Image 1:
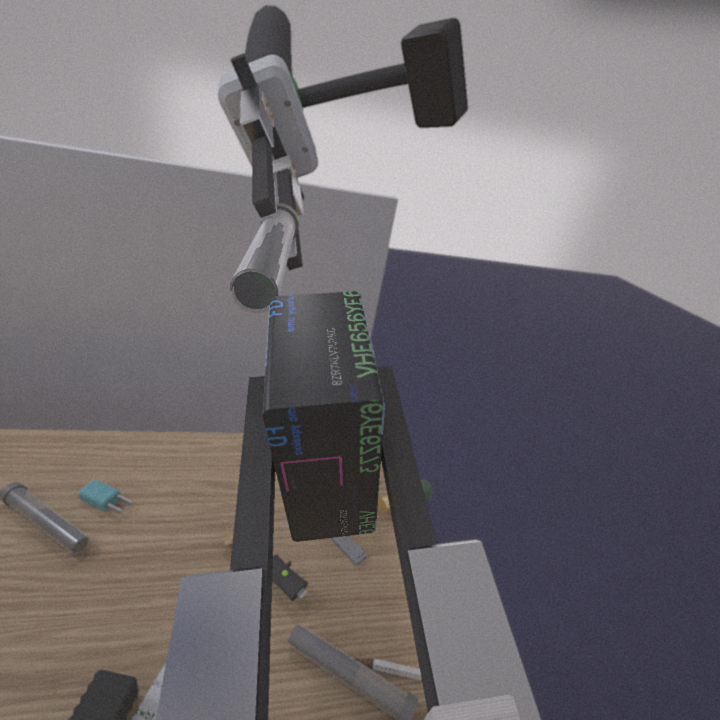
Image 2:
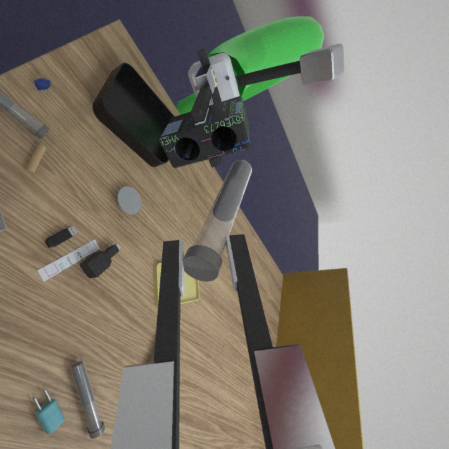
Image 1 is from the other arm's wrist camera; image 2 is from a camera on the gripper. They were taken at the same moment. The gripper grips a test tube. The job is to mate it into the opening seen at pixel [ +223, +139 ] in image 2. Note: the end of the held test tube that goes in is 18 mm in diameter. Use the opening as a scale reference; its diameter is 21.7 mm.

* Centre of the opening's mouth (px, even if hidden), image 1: (317, 335)
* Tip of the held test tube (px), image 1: (253, 292)
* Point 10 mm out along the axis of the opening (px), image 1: (316, 319)
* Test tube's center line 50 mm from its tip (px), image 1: (269, 252)
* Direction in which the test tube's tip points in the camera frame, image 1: [0.07, 0.52, -0.85]
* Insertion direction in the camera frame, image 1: [0.12, 0.68, -0.72]
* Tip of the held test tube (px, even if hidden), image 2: (241, 168)
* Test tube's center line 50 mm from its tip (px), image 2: (227, 203)
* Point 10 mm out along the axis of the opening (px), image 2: (223, 144)
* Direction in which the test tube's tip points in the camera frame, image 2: [0.26, -0.66, 0.71]
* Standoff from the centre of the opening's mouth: 15.7 mm
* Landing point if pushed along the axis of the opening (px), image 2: (241, 159)
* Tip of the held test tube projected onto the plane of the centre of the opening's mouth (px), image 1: (250, 318)
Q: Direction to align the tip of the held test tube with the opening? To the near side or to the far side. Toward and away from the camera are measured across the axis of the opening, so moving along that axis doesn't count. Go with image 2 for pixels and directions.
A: Near side
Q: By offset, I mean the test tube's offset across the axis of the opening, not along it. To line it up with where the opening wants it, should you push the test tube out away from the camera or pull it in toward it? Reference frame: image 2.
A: Pull in
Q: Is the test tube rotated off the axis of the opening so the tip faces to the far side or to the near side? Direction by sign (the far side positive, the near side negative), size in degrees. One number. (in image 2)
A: -1
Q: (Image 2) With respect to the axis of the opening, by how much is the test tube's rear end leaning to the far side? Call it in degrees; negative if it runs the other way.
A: 1
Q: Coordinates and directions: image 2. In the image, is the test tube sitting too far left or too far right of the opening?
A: Right
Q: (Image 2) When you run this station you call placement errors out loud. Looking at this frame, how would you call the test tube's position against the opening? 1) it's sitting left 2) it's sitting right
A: 2
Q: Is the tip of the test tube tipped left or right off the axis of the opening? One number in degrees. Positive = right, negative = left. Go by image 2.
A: 12
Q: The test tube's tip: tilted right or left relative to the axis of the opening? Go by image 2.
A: Right
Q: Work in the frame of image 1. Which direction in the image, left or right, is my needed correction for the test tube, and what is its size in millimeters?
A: Right, 23.6 mm
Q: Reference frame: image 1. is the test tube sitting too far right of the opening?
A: no
